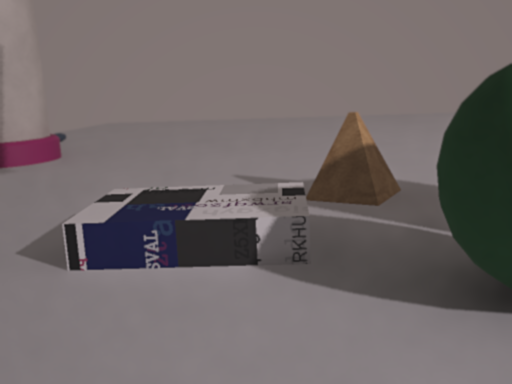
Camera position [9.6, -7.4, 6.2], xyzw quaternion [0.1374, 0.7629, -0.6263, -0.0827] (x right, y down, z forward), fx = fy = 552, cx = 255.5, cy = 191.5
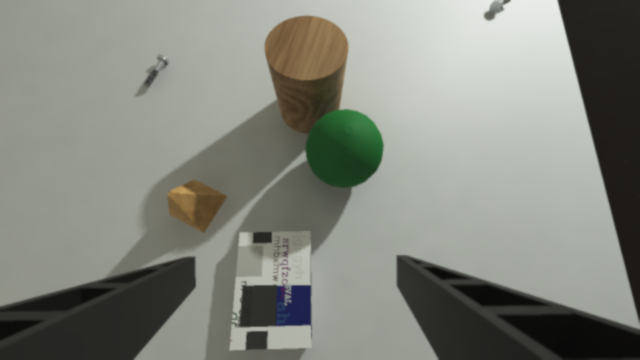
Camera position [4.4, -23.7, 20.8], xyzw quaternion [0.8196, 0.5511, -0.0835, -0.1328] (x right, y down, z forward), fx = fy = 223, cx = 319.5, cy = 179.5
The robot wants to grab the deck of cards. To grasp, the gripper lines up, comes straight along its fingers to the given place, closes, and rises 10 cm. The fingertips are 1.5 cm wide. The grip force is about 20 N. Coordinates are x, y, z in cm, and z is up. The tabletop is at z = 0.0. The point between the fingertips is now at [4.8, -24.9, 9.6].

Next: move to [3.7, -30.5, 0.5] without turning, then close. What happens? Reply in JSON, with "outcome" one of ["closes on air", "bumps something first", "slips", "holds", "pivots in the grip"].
{"outcome": "bumps something first"}

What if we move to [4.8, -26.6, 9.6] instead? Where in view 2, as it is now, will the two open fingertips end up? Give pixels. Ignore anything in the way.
[158, 287] and [364, 285]

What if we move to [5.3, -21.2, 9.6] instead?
[273, 251] and [467, 249]

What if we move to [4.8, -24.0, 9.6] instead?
[213, 264] and [412, 262]
